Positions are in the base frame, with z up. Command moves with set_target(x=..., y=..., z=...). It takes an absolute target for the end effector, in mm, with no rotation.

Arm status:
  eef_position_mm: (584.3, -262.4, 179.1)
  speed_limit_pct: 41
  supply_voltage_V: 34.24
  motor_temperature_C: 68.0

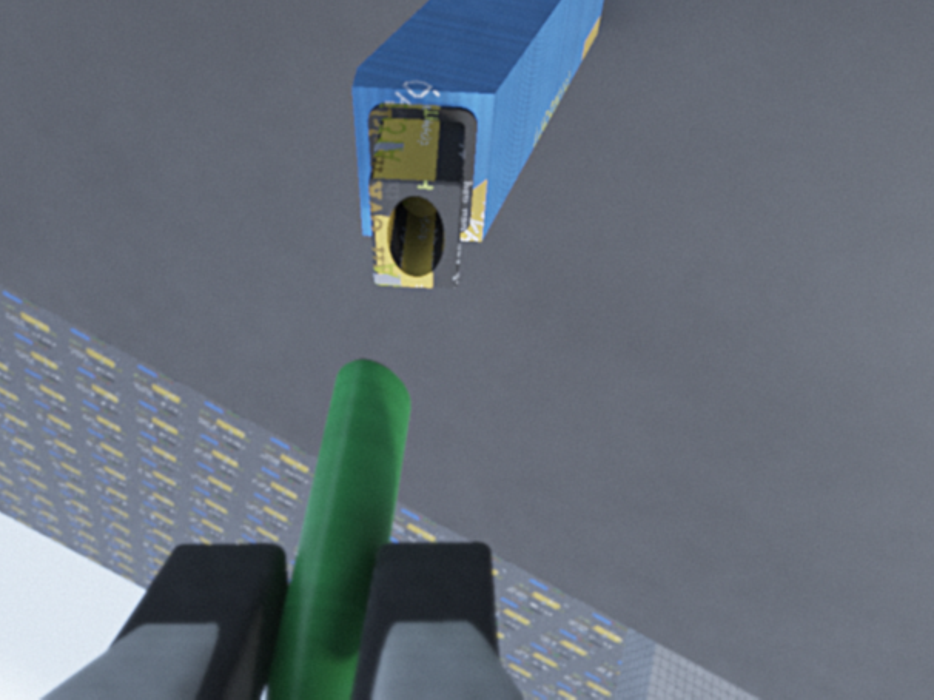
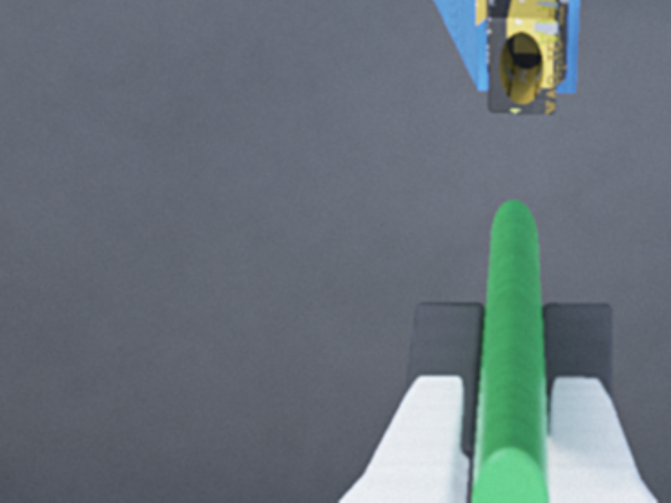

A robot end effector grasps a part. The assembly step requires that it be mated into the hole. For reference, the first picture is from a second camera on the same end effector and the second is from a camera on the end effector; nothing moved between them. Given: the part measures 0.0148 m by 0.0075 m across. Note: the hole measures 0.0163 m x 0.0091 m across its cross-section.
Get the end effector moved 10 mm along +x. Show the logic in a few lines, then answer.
Now at (584.3, -262.4, 179.1)
Move by (10.0, 0.0, 0.0)
x: 584.3 + 10.0 = 594.3
y: -262.4 + 0.0 = -262.4
z: 179.1 + 0.0 = 179.1
So: set_target(x=594.3, y=-262.4, z=179.1)
